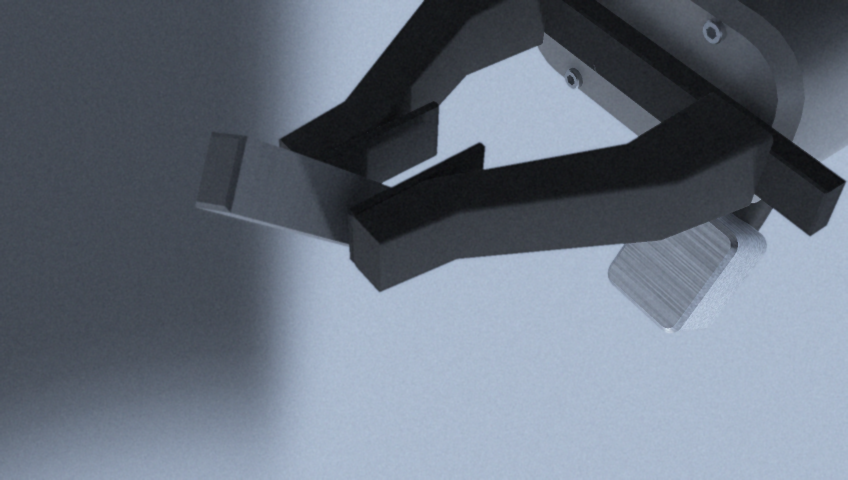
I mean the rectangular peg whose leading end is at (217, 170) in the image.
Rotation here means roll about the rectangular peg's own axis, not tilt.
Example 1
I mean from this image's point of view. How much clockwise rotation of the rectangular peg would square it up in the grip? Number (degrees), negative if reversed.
30
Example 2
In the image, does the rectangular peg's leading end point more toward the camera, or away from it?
toward
